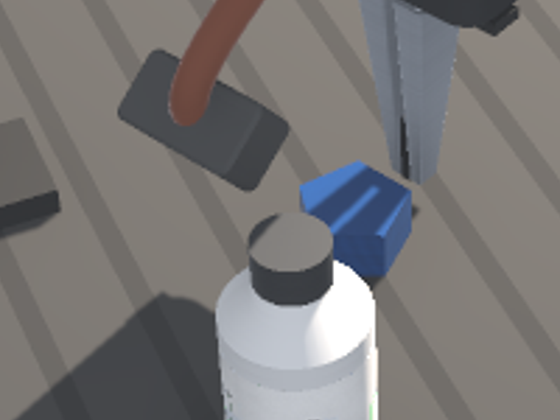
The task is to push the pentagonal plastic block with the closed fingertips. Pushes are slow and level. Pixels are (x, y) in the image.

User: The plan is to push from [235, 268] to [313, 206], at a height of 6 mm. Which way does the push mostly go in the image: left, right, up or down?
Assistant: right

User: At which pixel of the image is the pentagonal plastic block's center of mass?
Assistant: [354, 221]

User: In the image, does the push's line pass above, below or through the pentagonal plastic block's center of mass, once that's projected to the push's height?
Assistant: Above it

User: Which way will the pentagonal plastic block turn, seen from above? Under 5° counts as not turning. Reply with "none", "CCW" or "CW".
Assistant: CW
